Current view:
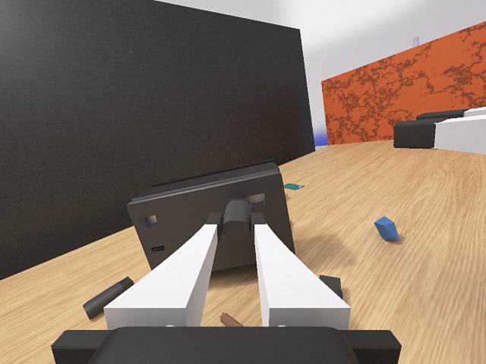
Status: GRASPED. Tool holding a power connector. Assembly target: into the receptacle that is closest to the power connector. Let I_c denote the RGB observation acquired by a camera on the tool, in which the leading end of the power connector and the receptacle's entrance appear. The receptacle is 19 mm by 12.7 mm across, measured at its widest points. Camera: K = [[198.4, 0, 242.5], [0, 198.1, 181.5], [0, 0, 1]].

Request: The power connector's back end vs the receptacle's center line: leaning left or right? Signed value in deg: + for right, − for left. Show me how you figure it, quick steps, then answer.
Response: Tip at (239, 204)
50 mm back along its center line: (235, 229)
If it were straight, that would be at (237, 227)
The difference has a component of 1.1 px left
At about 1.31 px/mm, that's 1.1 / 1.31 = 0.8 mm
Its back end leans asin(0.8 / 50) = 1° that way, so its tip points right
So: -1
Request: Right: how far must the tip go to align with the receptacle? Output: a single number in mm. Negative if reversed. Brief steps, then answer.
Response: Tip at (239, 204), receptacle at (256, 200)
Gap along the axis ≈ 0.4 mm
Pushed straight in, it lands at (239, 204)
Its miss has a component of 17.5 px left
Scale that way ≈ 0.99 px/mm
Offset = 17.5 / 0.99 = 17.7 mm
So: 17.7
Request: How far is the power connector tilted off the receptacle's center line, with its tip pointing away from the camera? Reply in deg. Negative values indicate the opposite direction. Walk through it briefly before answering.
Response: Tip at (239, 204)
50 mm back along its center line: (235, 229)
If it were straight, that would be at (237, 227)
The difference has a component of 1.7 px farther from the camera
At about 1.19 px/mm, that's 1.7 / 1.19 = 1.4 mm
Its back end leans asin(1.4 / 50) = 2° that way, so its tip points closer to the camera
So: -2
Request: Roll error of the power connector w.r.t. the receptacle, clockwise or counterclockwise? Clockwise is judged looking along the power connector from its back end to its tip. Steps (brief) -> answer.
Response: Across its tip, its midline runs from (229, 204) to (248, 204)
Matched to the receptacle, that would run from (230, 205) to (248, 202)
So it's rolled about 12° clockwise
So: clockwise
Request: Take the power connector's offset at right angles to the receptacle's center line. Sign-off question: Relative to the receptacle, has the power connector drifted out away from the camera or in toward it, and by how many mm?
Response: Out away from the camera, 3.0 mm
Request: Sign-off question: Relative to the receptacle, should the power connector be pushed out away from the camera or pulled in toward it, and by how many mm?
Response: In toward the camera, 3.0 mm
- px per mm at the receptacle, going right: 1.0
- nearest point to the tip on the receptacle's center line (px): (256, 200)
